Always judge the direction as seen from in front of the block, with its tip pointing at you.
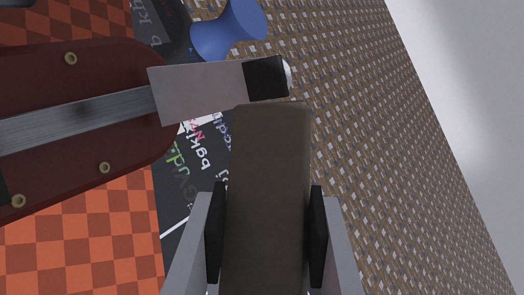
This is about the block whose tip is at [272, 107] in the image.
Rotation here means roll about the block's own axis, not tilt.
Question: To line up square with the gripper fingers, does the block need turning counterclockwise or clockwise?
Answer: Counterclockwise
